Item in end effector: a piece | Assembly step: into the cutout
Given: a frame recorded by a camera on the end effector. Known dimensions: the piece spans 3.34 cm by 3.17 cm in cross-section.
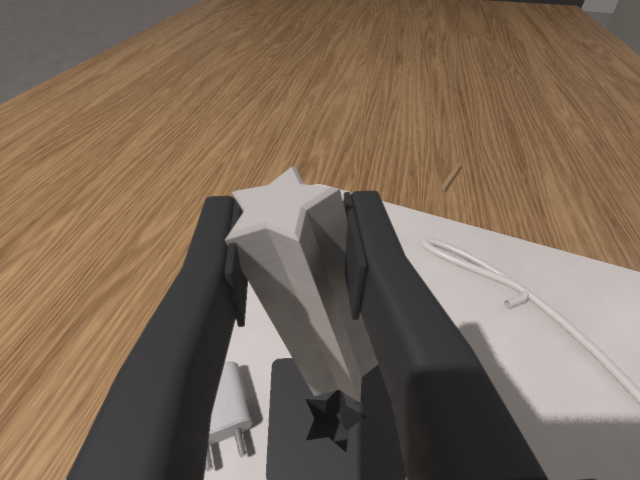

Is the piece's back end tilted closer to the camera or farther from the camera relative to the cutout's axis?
Closer
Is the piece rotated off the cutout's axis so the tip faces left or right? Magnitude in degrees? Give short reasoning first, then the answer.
Tip at (343, 370)
50 mm back along its center line: (319, 308)
If it were straight, that would be at (350, 304)
The difference has a component of 31.0 px left
At about 2.71 px/mm, that's 31.0 / 2.71 = 11.4 mm
Its back end leans asin(11.4 / 50) = 13° that way, so its tip points right
Answer: 13 degrees right
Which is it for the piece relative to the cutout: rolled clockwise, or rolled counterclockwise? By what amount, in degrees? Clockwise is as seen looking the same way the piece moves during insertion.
2 degrees counterclockwise
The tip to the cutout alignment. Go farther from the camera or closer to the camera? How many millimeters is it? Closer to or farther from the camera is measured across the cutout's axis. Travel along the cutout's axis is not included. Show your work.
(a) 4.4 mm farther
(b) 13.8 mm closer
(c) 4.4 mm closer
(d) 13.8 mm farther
Tip at (343, 370), cutout at (332, 417)
Gap along the axis ≈ 45.3 mm
Pushed straight in, it lands at (338, 410)
Its miss has a component of 8.3 px farther from the camera
Scale that way ≈ 1.89 px/mm
Offset = 8.3 / 1.89 = 4.4 mm
Answer: c
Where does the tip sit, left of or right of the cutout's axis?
Right
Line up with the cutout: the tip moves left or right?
Left
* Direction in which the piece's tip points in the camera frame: [0.22, 0.69, 0.69]
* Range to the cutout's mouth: 22.3 cm
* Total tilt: 14 degrees
